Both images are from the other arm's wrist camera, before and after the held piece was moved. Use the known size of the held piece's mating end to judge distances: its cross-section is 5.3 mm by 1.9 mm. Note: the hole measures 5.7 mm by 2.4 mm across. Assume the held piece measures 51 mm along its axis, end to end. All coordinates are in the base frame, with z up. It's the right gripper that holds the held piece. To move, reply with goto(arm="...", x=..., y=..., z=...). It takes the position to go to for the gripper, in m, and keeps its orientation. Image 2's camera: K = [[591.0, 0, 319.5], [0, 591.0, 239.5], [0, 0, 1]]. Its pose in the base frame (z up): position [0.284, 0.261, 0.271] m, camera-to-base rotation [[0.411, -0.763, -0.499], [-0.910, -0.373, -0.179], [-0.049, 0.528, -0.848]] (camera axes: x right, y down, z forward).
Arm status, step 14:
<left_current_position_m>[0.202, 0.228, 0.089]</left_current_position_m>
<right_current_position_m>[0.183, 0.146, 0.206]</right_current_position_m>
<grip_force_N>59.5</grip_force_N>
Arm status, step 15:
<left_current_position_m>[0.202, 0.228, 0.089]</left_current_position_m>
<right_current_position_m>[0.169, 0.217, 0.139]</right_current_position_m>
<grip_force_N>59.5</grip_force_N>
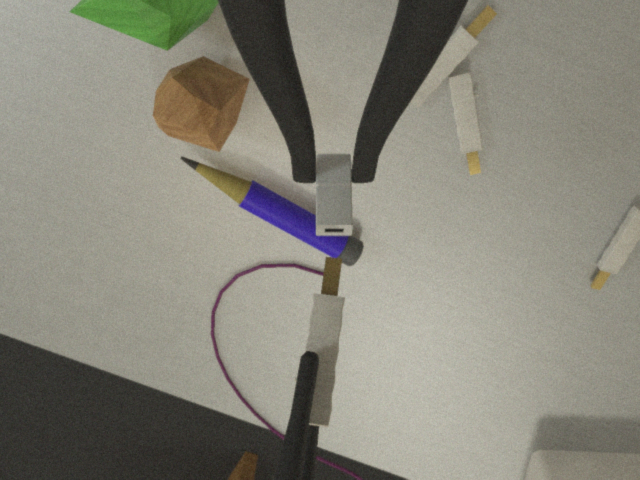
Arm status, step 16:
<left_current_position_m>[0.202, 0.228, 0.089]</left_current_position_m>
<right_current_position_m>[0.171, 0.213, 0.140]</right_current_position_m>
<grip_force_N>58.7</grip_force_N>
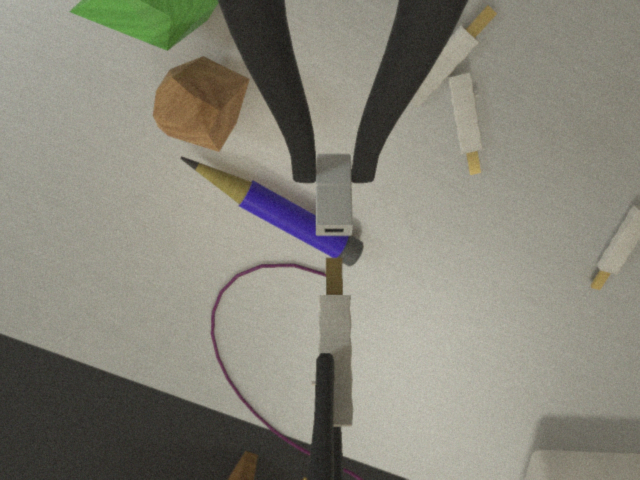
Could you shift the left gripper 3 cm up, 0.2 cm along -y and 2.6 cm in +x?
goto(arm="left", x=0.228, y=0.226, z=0.119)
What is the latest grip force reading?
58.7 N
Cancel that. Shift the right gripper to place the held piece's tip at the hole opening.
goto(arm="right", x=0.176, y=0.216, z=0.132)
